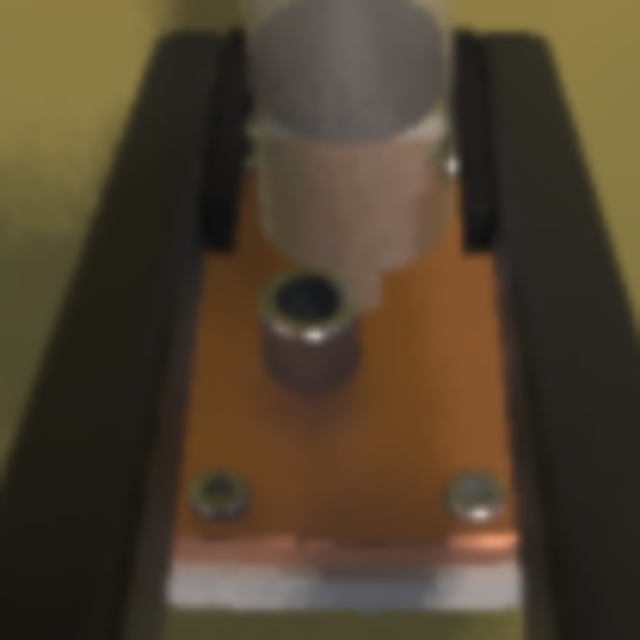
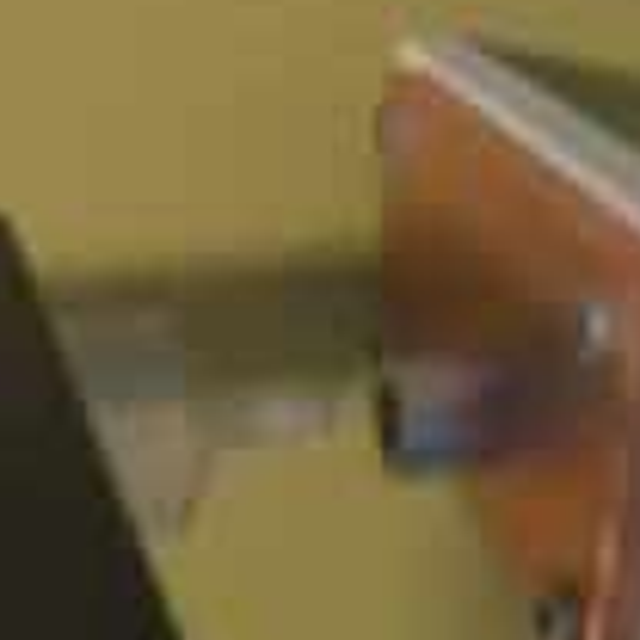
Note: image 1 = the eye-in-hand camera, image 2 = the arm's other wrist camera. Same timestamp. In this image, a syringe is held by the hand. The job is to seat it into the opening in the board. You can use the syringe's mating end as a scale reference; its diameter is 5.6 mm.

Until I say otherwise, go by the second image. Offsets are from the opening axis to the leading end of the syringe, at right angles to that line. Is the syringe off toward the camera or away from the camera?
toward the camera
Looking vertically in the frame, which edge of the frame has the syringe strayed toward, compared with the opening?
The top edge
